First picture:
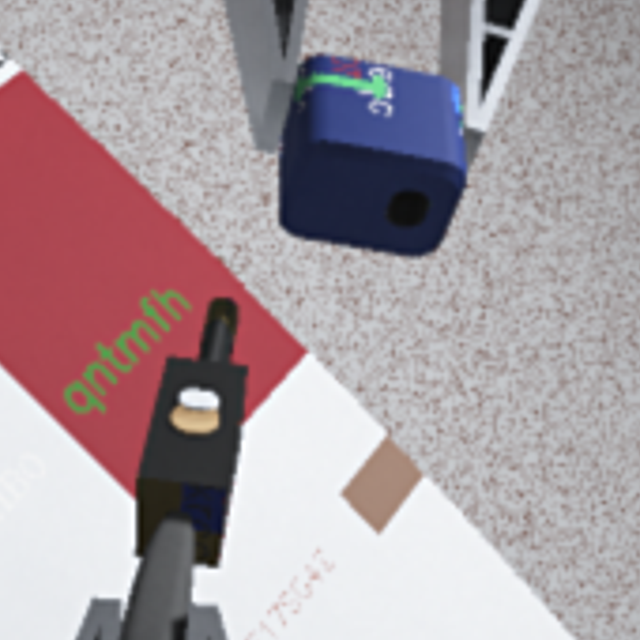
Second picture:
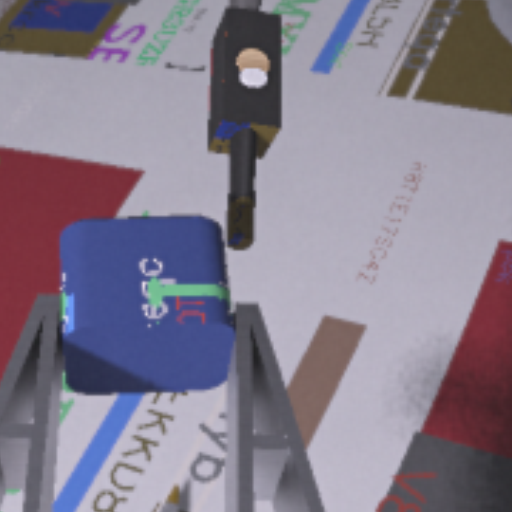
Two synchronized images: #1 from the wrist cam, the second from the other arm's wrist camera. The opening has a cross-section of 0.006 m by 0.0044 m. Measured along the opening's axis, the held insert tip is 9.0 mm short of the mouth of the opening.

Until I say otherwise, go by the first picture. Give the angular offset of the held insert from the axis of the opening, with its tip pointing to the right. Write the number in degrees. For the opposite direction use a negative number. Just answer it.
+4
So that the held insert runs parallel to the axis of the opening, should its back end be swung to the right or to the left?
Right
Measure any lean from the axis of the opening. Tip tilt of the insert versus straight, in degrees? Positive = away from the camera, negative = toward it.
+16°
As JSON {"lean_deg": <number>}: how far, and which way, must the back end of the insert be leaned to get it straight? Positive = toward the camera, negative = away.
{"lean_deg": -16}
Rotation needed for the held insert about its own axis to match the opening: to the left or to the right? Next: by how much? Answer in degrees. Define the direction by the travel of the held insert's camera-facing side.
8 degrees right
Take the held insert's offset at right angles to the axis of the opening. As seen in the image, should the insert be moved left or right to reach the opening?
Right
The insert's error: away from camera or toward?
Away from the camera.
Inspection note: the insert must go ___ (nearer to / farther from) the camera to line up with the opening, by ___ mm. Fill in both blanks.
Nearer to, 9 mm
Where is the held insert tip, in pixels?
[223, 314]
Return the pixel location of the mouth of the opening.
[407, 209]
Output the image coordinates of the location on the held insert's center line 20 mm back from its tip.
[200, 422]
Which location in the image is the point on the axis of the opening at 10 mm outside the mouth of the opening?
[410, 274]
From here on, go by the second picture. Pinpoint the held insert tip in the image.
[239, 244]
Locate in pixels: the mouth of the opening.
[108, 246]
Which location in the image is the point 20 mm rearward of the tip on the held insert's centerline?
[243, 118]
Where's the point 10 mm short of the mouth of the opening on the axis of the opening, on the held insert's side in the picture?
[105, 184]
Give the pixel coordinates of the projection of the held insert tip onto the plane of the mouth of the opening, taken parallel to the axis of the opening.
[246, 297]
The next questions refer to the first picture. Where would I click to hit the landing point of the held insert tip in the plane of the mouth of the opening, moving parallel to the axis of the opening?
[226, 256]
